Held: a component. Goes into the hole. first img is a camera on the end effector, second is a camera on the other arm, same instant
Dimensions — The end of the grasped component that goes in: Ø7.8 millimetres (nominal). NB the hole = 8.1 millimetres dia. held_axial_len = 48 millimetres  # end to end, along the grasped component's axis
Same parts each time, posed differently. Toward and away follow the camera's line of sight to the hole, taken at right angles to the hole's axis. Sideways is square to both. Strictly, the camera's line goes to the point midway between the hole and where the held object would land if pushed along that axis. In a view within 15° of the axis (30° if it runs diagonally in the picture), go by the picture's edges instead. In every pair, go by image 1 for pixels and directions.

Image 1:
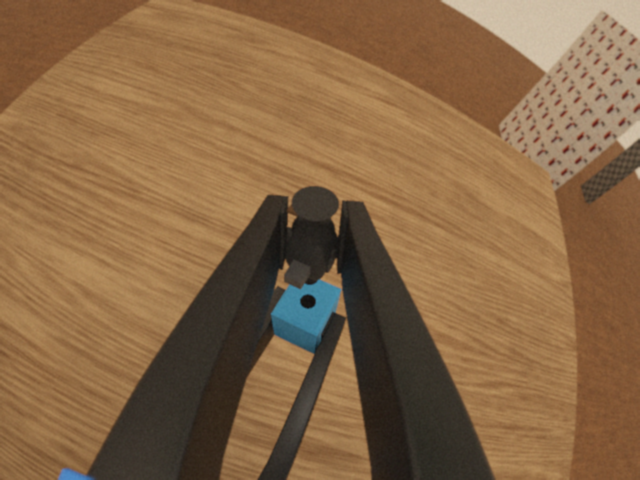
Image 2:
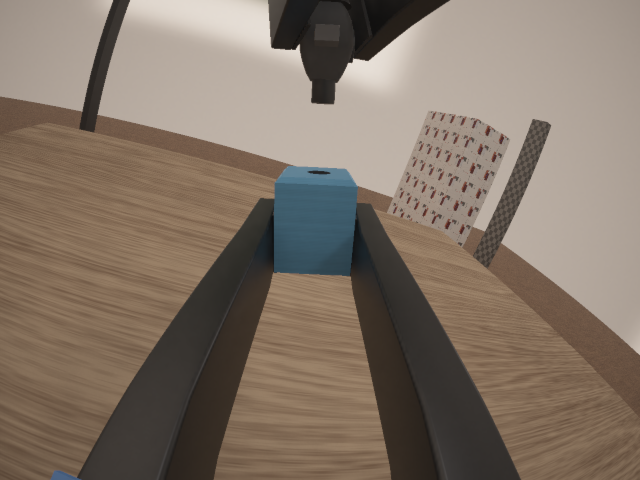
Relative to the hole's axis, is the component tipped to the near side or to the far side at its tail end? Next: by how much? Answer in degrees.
0.0°
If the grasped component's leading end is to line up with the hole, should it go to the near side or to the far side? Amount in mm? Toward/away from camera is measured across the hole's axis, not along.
0 mm
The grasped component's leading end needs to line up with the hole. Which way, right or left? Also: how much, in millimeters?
0 mm
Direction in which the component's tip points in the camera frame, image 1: [-0.06, 0.60, 0.80]

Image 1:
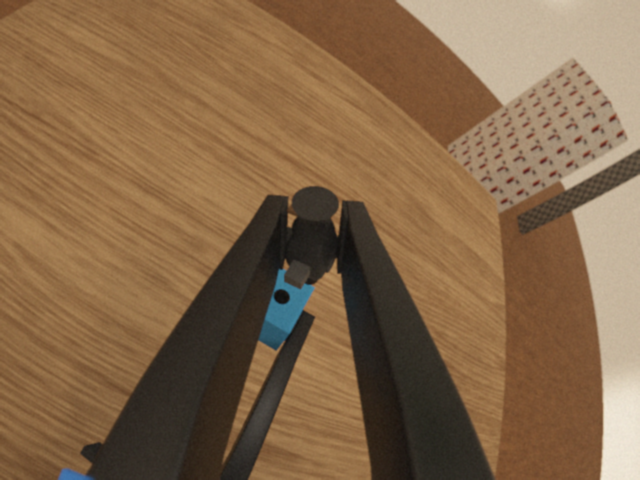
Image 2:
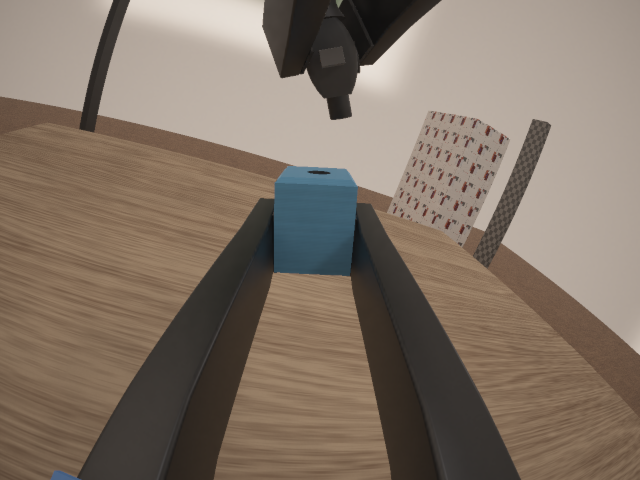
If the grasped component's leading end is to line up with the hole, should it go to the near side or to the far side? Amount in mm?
5 mm to the near side
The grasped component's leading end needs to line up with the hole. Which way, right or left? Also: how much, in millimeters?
7 mm left
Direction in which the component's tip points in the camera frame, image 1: [-0.06, 0.60, 0.80]

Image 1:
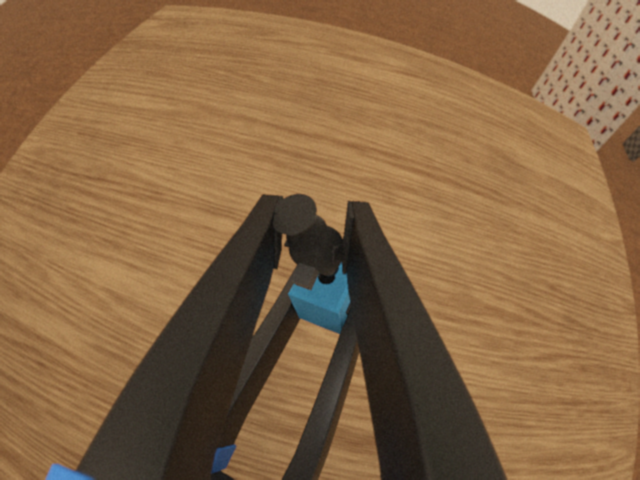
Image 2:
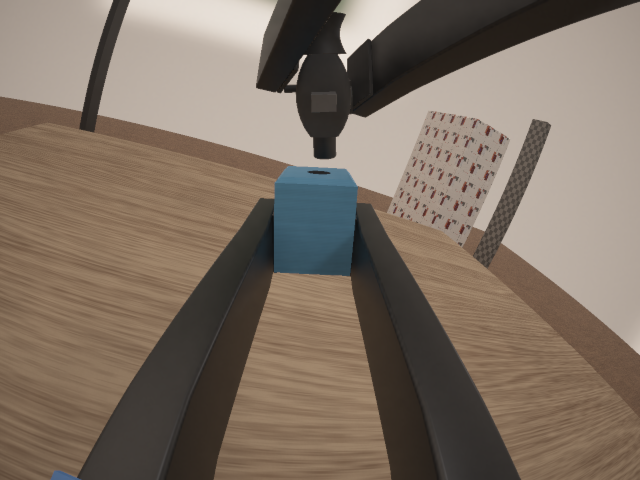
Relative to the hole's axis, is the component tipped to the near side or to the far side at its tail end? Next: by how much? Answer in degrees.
6.2° to the near side
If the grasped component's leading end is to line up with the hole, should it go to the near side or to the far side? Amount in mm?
1 mm to the near side
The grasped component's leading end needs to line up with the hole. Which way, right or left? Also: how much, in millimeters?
2 mm left
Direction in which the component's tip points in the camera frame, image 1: [0.27, 0.45, 0.85]
